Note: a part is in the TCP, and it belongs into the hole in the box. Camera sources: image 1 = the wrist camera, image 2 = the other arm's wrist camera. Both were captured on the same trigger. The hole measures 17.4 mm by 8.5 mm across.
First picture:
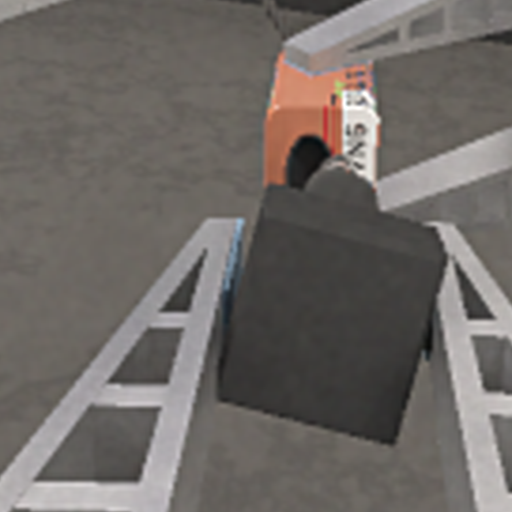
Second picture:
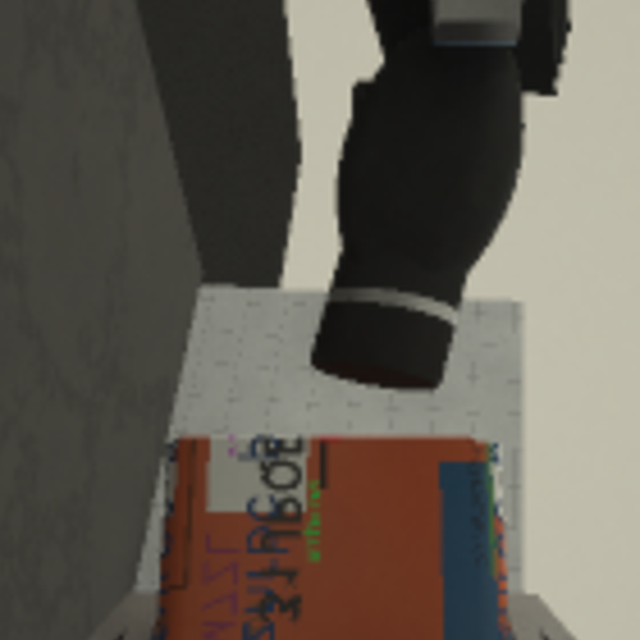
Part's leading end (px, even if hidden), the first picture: (329, 196)
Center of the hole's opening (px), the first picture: (310, 177)
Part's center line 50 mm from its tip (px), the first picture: (329, 292)
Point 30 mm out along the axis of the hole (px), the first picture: (304, 260)
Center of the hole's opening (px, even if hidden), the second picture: (361, 466)
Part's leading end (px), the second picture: (373, 376)
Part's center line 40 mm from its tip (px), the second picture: (445, 100)
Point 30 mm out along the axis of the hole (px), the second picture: (360, 242)
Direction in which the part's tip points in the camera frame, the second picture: [-0.24, 0.91, -0.33]
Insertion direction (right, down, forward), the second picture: [0.00, 0.94, -0.34]
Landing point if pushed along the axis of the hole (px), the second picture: (373, 457)
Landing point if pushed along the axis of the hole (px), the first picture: (330, 171)
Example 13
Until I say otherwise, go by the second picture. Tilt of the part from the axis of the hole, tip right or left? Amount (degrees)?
Left, 14 deg
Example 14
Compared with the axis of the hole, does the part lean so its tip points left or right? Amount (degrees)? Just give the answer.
Left, 14 deg
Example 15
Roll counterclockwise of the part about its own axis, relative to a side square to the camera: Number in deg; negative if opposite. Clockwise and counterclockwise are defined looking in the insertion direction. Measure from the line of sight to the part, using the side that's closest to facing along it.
-17
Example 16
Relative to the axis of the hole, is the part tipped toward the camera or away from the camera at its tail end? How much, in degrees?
0 deg
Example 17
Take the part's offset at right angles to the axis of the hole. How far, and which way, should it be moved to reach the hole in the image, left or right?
2 mm left
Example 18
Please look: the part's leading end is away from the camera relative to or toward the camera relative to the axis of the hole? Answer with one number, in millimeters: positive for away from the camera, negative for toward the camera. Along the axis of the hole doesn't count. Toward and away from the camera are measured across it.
-4
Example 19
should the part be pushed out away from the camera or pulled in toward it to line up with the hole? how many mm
pushed out away from the camera, 4 mm
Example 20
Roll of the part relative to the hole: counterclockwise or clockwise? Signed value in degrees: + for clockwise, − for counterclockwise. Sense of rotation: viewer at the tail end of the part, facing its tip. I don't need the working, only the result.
14
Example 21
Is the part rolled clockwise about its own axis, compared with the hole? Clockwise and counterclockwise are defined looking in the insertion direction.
Yes
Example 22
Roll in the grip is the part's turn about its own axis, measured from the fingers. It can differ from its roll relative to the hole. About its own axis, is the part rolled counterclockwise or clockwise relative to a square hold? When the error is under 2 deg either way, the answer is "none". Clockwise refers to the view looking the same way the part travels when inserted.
Clockwise
